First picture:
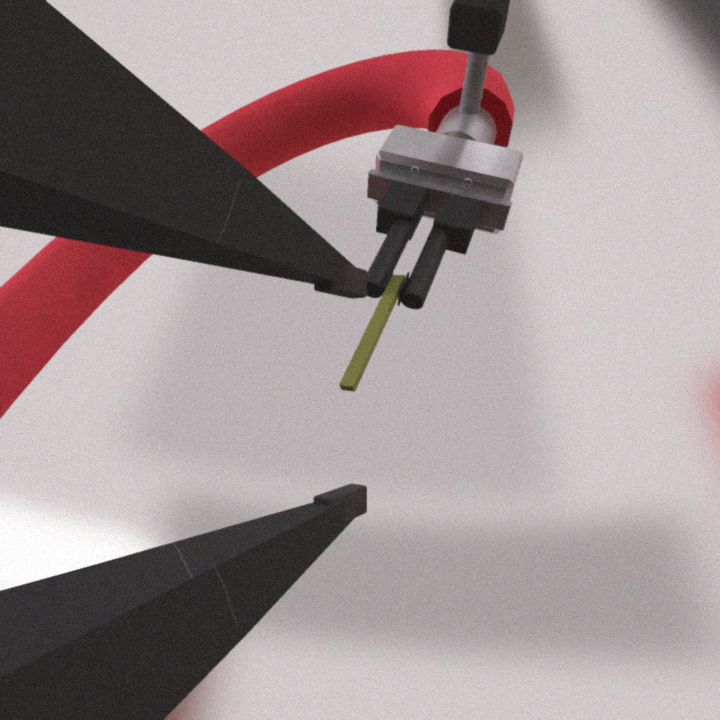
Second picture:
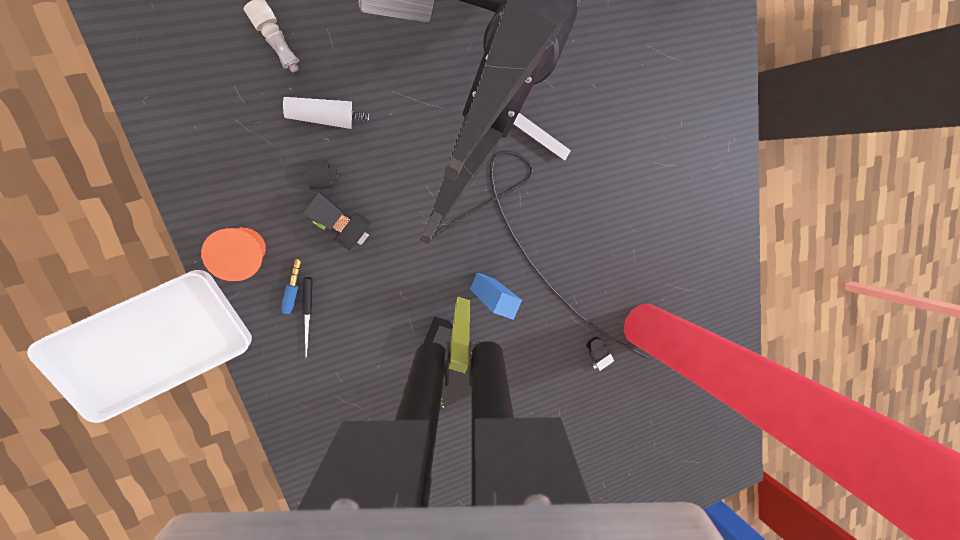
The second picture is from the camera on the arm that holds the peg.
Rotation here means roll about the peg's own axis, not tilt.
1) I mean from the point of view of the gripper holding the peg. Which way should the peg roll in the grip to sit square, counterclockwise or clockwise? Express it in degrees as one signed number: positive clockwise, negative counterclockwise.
-18
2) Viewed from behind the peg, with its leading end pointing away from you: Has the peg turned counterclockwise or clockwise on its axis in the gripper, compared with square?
clockwise
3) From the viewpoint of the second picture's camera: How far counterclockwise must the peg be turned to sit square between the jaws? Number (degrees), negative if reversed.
18
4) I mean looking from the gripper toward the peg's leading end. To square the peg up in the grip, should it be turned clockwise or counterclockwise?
counterclockwise
